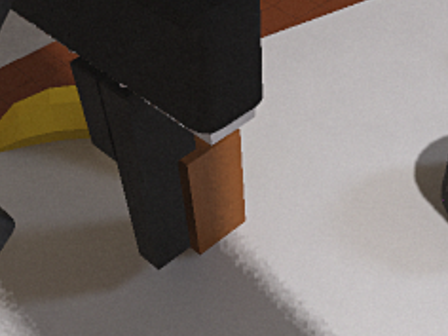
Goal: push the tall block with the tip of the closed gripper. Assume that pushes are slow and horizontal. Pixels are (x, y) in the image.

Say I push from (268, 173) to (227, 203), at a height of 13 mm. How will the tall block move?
It slides along with almost no turn.
